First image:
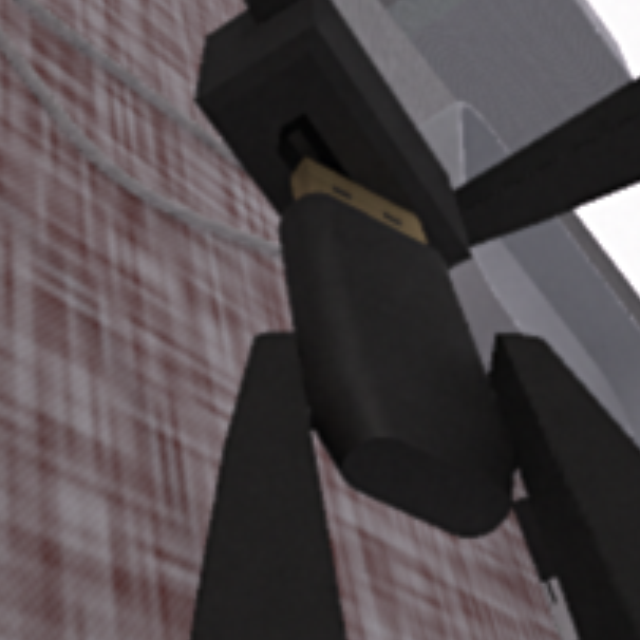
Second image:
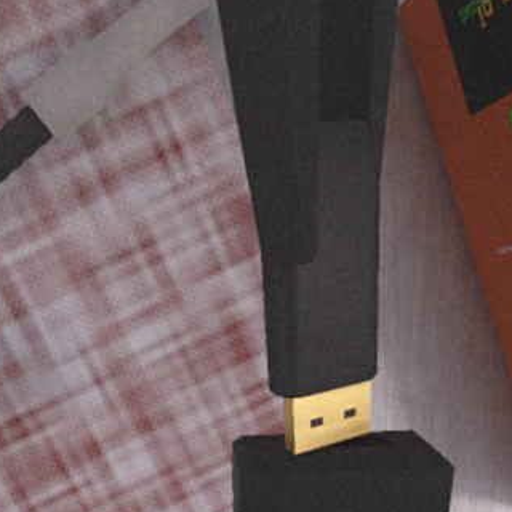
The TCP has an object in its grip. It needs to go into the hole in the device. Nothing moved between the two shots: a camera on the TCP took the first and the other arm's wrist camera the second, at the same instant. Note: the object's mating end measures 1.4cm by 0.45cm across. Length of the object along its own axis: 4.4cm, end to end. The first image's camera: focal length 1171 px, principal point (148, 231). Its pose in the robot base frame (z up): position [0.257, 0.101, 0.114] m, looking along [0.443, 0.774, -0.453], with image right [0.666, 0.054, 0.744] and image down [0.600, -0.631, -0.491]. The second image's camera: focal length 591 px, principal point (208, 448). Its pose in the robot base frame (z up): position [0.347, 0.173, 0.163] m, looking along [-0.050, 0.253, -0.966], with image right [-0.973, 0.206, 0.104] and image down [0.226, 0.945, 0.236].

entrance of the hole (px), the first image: (322, 177)
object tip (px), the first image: (349, 202)
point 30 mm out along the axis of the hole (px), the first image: (333, 333)
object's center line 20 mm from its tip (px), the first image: (378, 308)
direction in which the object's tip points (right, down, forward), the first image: [0.02, -0.50, 0.87]
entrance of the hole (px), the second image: (346, 441)
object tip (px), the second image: (324, 439)
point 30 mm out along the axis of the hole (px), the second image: (358, 240)
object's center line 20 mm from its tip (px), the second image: (322, 310)
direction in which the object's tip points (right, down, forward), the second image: [0.09, 0.92, 0.37]
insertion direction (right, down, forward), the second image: [0.02, 0.94, 0.33]
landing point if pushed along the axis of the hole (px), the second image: (324, 444)
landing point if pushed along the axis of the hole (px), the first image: (348, 199)

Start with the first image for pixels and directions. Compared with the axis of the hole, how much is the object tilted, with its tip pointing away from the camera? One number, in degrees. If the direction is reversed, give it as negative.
-2

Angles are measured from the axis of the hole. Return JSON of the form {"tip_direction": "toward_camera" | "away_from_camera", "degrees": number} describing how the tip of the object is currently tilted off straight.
{"tip_direction": "toward_camera", "degrees": 2}

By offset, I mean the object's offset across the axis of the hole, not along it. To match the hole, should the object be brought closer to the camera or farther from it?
Closer

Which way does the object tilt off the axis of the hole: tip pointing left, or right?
left

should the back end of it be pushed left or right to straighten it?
left

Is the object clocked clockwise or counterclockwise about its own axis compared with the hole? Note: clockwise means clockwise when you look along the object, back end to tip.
counterclockwise

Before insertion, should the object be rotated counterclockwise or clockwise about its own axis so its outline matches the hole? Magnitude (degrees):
clockwise, 24°
